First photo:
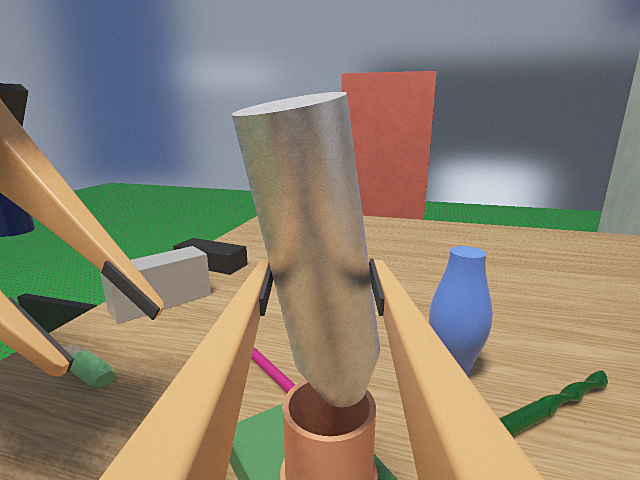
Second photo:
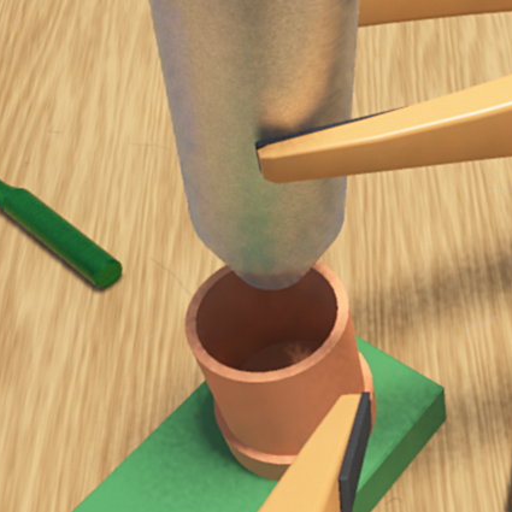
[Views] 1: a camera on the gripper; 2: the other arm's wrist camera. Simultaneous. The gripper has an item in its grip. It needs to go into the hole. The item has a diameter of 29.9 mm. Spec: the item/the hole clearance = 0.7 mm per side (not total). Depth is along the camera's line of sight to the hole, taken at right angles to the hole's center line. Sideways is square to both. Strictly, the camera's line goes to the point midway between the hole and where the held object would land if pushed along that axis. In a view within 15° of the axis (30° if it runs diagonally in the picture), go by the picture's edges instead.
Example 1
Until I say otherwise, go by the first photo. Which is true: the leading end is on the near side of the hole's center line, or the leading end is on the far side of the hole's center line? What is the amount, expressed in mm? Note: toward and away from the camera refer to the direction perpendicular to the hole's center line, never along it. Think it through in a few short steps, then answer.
The first photo: leading end at (344, 389), hole at (329, 404)
The second photo: leading end at (271, 257), hole at (267, 313)
Let g be the gap along the axis, d the offset away from the first photo's camera, and s the offset to the right in the first photo
s ≈ 5.5 mm
In the first photo it looks 5.3 mm out along the axis: 0.76 g + 0.65 d - 0.01 s = 5.3
In the second photo it looks 4.5 mm across the axis (right is positive): -1.0 d + 0.02 s = 4.5
Solving: g = 10.8 mm, d = -4.4 mm
=> 4.4 mm to the near side
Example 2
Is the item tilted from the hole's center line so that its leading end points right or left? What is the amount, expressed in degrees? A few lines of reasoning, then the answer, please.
Leading end at (344, 389)
50 mm back along its center line: (321, 271)
If it were straight, that would be at (346, 261)
The difference has a component of 25.0 px left
At about 3.15 px/mm, that's 25.0 / 3.15 = 7.9 mm
Its rear end leans asin(7.9 / 50) = 9° that way, so its leading end points right
=> 9° right
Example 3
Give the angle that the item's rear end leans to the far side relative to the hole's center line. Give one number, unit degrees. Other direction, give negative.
-7
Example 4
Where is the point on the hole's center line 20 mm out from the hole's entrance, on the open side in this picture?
(329, 360)
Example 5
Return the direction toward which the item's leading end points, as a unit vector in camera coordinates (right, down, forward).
[0.16, 0.89, 0.43]
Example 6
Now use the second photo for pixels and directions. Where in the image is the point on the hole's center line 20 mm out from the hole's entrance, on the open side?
(247, 253)
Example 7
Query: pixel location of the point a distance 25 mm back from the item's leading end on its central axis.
(267, 183)
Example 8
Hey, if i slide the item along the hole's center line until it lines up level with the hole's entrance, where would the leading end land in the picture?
(280, 289)
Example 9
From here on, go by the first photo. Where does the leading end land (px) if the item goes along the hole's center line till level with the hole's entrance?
(343, 413)
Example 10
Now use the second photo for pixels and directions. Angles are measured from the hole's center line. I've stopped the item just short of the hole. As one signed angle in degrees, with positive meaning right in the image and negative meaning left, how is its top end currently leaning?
7°
